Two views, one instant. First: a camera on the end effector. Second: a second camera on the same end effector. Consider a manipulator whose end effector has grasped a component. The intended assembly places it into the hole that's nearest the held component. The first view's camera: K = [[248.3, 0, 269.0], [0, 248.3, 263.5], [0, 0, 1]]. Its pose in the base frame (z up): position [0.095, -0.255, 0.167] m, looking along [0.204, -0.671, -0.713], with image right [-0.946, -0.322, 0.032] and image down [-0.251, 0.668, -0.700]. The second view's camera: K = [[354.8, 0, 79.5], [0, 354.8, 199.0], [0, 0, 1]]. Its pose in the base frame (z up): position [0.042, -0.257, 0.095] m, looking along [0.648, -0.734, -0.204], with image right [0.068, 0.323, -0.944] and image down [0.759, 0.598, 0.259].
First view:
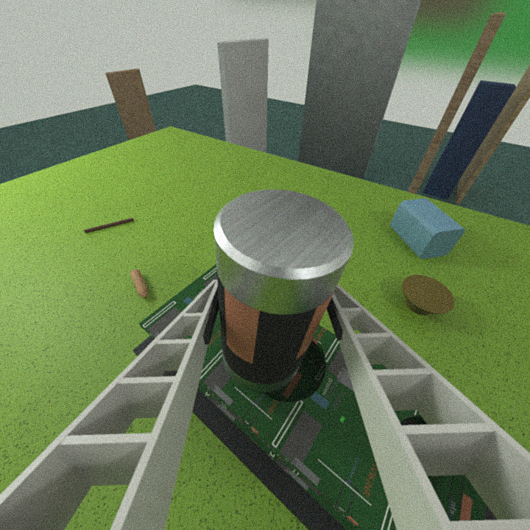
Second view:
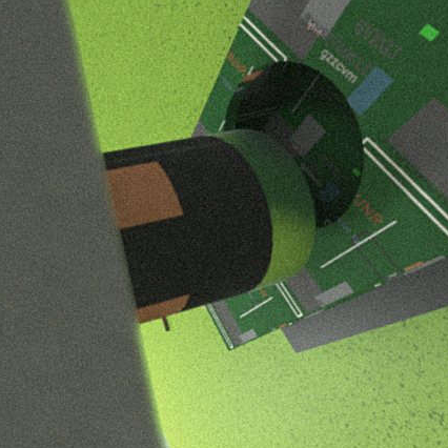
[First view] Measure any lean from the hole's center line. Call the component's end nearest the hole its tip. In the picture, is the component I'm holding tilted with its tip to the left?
Yes
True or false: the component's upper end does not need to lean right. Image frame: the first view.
true
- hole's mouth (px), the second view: [278, 150]
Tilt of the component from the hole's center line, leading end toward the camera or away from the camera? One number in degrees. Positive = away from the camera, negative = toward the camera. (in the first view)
-1
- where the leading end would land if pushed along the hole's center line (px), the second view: [274, 198]
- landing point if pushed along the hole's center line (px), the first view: [261, 357]
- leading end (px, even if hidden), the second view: [252, 205]
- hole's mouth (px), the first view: [286, 359]
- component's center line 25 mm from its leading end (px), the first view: [265, 330]
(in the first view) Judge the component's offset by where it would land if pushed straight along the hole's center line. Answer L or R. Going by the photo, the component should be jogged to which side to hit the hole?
R
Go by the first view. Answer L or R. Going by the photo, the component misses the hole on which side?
L
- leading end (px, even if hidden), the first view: [261, 352]
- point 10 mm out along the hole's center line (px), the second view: [248, 158]
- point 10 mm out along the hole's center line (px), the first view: [288, 351]
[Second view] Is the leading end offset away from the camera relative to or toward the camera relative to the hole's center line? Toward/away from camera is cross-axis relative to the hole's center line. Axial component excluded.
away
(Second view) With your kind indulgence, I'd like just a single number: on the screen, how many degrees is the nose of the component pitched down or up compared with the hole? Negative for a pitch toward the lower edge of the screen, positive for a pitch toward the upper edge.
-4°
